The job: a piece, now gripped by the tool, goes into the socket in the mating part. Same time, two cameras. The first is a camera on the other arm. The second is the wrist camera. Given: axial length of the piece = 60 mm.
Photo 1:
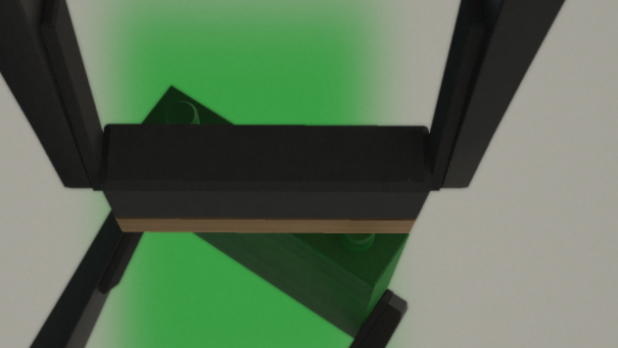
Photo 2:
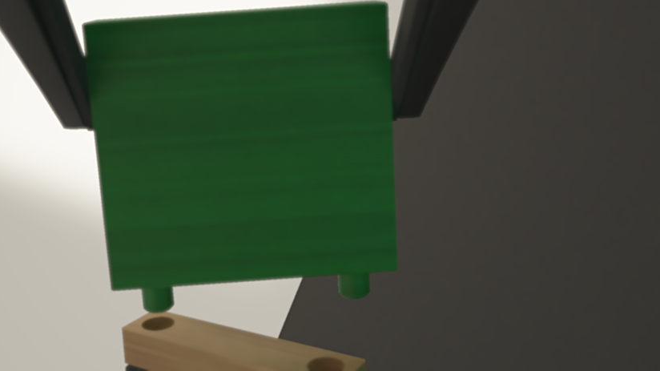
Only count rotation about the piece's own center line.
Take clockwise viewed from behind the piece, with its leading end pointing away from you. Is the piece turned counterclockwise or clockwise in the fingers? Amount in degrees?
0.0°
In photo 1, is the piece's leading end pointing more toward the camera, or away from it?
Toward
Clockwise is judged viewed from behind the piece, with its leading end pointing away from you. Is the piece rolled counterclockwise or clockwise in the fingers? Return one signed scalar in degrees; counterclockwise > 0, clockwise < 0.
0.0
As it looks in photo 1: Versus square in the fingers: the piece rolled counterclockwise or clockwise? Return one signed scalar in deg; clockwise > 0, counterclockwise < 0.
0.0
